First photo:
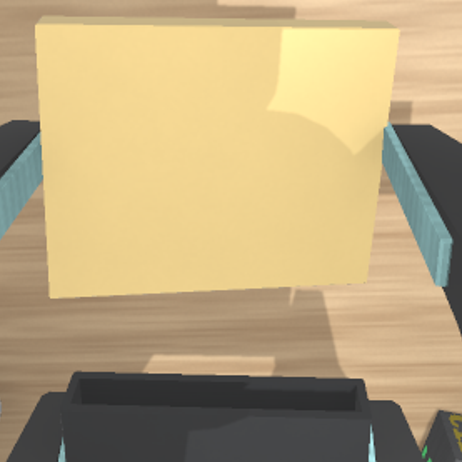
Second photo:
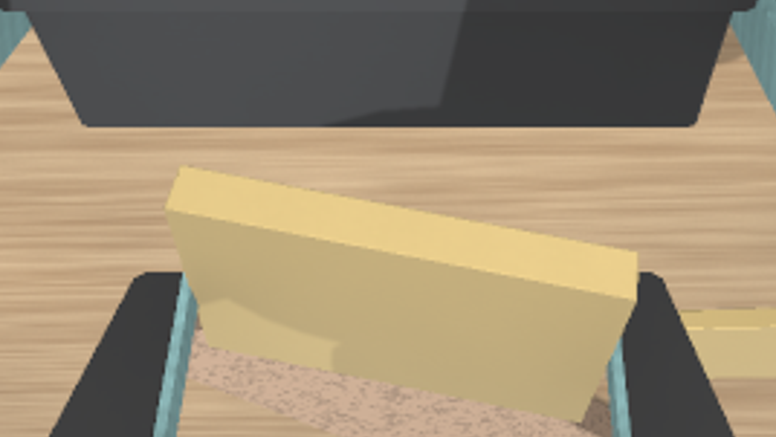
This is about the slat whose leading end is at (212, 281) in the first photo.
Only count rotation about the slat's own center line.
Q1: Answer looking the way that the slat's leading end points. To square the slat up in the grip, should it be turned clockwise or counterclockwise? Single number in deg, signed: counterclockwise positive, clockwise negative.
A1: -10
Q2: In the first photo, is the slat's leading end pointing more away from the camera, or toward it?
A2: Away
